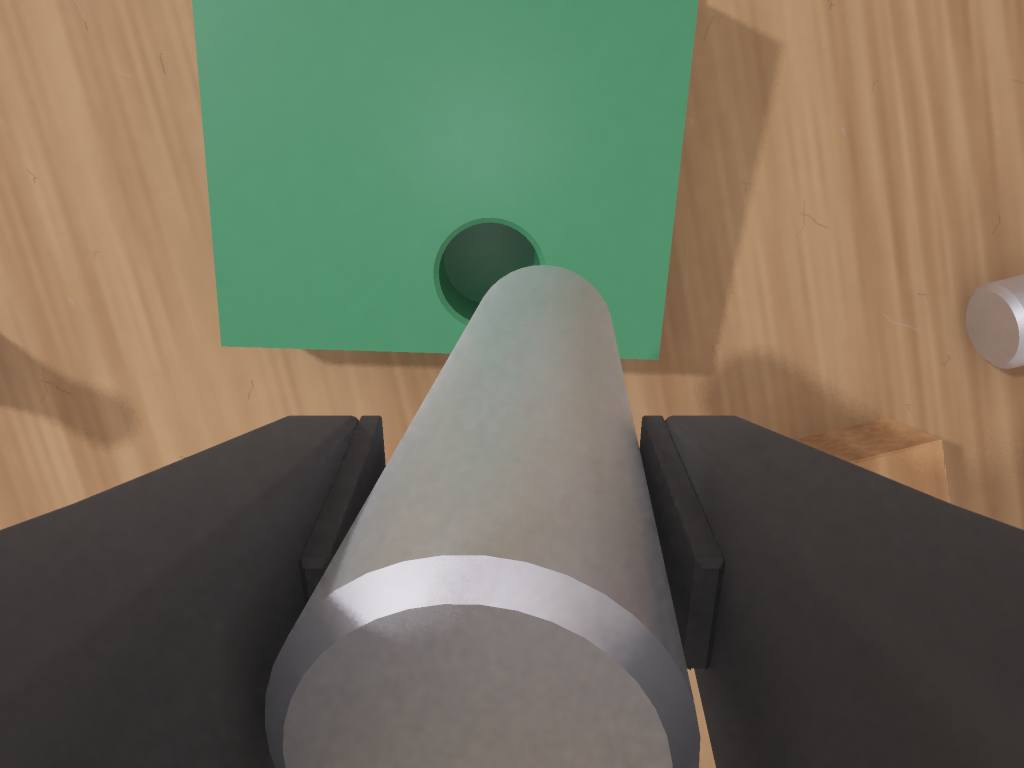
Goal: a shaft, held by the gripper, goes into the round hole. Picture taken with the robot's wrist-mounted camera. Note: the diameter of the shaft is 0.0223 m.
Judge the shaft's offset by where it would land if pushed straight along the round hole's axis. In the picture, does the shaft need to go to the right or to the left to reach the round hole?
It needs to go to the left.
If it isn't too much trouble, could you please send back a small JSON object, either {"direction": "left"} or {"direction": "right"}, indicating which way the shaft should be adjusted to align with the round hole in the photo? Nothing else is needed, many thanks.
{"direction": "left"}
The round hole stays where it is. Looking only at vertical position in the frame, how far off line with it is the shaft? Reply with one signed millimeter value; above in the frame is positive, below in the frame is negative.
-1.3 mm
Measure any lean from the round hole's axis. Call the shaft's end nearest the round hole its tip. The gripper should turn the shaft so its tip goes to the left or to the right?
So the tip goes to the left.
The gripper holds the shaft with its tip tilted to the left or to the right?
The tip is tilted to the right.
